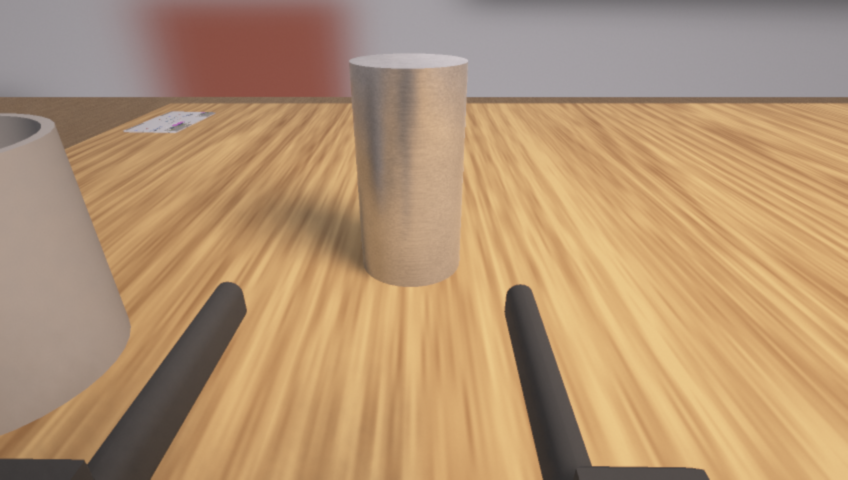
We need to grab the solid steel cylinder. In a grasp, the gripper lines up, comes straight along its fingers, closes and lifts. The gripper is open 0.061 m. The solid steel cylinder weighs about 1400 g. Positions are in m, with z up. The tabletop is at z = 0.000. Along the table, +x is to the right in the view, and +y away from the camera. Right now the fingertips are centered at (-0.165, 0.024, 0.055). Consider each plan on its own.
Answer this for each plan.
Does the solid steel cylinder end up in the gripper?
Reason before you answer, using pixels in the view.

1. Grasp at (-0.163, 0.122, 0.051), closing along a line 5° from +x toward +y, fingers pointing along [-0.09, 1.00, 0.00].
Open fingertips: (328, 174) and (470, 170)
Their height above the table: 0.051 m
Way in: clear.
The fingers overlap it by 0.011 m from their tips.
They meet a corner or a slope.
That's too steep for friction to hold.
Answer: No

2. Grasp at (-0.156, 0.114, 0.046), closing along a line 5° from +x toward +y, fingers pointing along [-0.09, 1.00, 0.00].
Open fingertips: (344, 194) and (489, 189)
Their height above the table: 0.046 m
Way in: clear.
The fingers overlap it by 0.004 m from their tips.
They meet a corner or a slope.
That's too steep for friction to hold.
Answer: No
